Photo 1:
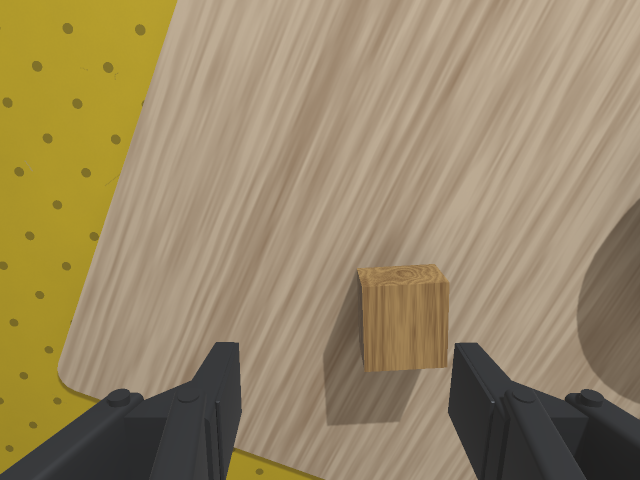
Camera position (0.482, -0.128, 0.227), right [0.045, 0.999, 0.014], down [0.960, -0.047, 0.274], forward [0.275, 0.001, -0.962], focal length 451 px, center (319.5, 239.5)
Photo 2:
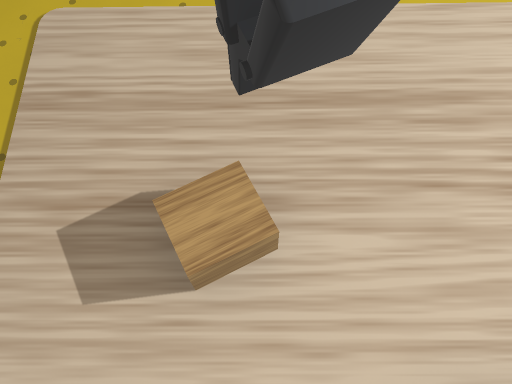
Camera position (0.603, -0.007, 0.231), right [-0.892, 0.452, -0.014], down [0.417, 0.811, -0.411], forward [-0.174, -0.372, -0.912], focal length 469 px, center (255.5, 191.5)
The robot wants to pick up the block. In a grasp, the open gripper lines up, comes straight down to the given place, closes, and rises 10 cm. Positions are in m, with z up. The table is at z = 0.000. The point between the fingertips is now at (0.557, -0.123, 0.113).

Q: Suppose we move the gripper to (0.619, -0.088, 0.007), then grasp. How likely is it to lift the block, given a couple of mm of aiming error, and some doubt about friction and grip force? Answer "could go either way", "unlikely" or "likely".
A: could go either way
